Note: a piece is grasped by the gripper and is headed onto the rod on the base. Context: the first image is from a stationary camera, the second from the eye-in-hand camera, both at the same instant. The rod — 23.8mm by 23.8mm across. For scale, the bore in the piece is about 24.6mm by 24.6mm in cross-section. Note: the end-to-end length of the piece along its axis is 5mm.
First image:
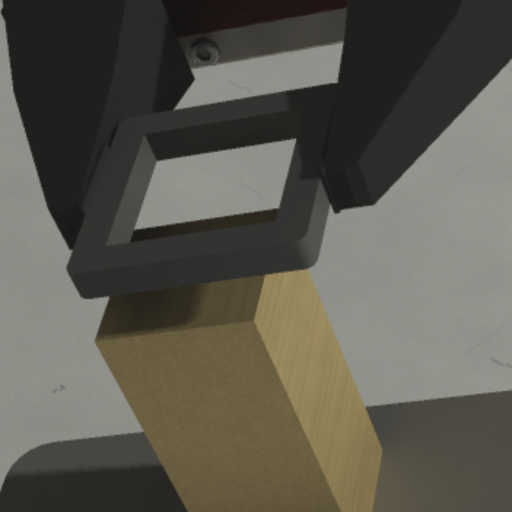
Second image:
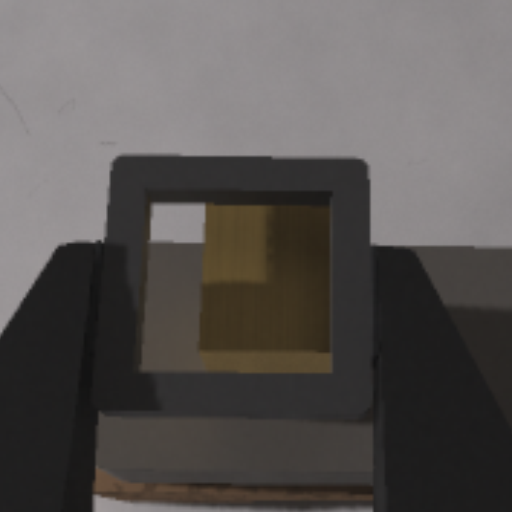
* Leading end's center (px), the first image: [219, 203]
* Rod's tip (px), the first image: [190, 273]
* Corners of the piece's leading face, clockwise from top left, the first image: [133, 145], [352, 109], [317, 269], [78, 302]
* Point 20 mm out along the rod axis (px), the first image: [137, 163]
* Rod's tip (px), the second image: [285, 270]
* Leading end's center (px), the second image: [238, 290]
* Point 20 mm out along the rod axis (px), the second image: [284, 217]
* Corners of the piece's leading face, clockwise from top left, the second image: [118, 170], [366, 174], [369, 420], [98, 417]
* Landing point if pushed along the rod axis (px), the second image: [241, 306]
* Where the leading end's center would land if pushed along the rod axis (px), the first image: [236, 242]
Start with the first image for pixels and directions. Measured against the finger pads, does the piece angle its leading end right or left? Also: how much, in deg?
0 degrees
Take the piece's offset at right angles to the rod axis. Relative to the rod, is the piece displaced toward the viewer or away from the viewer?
Away from the viewer
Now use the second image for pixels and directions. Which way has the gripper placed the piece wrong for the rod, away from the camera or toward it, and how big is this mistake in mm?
Toward the camera, 4.6 mm.
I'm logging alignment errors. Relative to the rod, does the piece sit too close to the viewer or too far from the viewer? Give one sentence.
It sits too close to the viewer.
